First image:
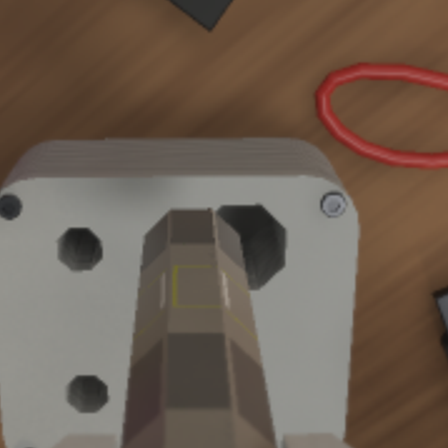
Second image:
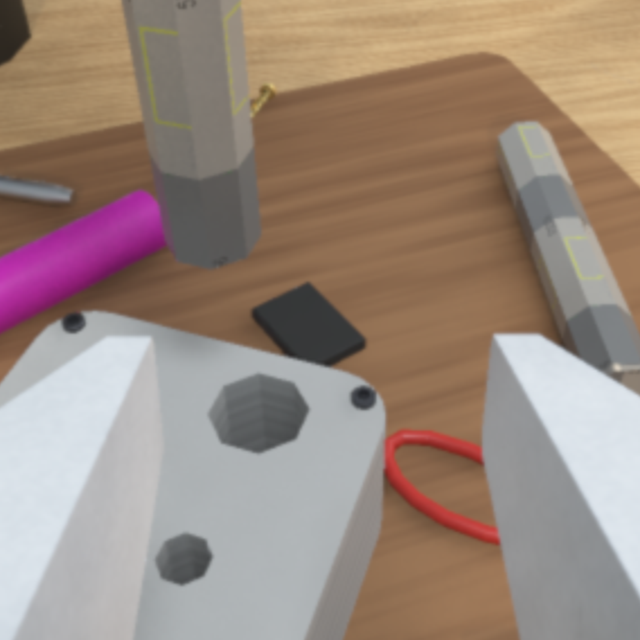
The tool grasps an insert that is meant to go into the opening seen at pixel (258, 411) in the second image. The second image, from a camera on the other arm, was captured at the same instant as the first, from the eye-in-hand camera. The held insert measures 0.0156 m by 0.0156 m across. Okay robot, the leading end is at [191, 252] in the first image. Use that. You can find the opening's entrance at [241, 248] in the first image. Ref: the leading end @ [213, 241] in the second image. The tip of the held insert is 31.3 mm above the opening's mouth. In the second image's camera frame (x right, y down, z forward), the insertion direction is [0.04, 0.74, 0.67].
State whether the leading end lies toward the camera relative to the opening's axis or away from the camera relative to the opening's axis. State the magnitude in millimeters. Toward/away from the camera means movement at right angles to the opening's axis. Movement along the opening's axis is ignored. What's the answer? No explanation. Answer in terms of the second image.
Away, 13.3 mm
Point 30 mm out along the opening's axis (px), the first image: [250, 303]
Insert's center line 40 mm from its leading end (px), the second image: [185, 31]
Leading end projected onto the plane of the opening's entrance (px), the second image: [230, 362]
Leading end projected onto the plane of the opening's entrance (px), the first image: [190, 201]
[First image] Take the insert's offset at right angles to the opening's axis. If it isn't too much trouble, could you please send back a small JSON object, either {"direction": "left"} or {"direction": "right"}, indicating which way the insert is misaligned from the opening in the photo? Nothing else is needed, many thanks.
{"direction": "left"}
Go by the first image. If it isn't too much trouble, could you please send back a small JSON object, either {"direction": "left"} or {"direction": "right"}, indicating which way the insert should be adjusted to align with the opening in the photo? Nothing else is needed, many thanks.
{"direction": "right"}
